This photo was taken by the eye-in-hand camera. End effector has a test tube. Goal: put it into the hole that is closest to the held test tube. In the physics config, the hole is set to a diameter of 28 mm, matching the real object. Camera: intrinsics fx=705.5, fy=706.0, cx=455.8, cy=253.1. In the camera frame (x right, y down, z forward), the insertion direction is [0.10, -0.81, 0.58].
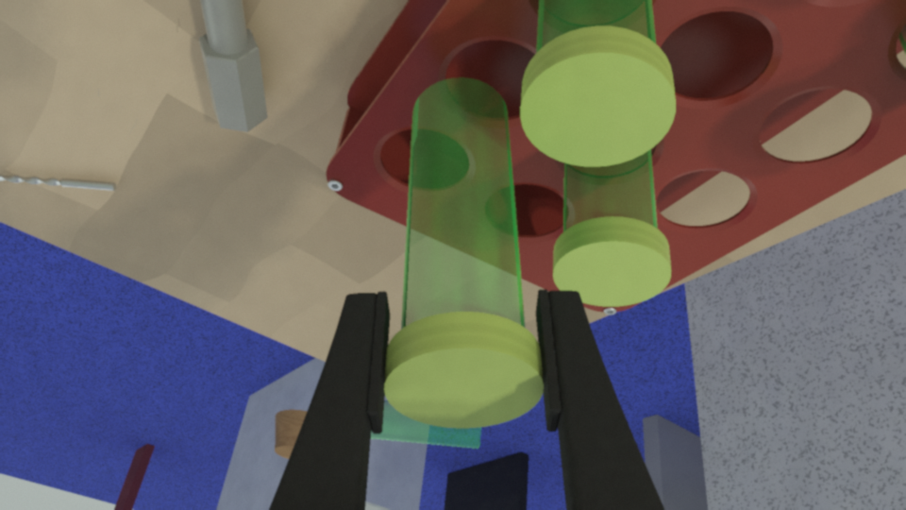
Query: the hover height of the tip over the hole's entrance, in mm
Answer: 13.3 mm

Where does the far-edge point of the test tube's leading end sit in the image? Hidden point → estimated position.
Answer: [457, 147]

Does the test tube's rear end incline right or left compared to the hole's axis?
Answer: Right

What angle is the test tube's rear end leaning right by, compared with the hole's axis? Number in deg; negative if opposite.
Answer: 6

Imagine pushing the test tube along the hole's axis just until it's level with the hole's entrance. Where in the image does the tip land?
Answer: [464, 80]

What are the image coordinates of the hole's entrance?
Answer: [496, 85]

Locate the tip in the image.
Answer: [460, 114]

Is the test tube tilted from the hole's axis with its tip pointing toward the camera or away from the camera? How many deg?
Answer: Away, 5°

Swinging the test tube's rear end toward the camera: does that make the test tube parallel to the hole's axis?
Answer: No

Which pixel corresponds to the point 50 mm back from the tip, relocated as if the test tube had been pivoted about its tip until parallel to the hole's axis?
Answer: [437, 274]

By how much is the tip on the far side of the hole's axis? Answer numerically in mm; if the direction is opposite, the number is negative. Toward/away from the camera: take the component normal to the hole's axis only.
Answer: -0.3

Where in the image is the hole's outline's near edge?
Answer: [502, 43]

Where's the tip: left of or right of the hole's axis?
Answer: Left

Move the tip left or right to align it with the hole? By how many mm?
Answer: Right, 8.6 mm

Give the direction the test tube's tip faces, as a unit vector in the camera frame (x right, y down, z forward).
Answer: [-0.01, -0.76, 0.65]

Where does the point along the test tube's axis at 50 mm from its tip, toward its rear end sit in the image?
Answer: [462, 263]

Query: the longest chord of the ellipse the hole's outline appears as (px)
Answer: 103 px

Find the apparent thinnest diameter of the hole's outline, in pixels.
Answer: 80 px

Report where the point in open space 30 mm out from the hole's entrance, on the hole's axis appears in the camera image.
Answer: [488, 167]
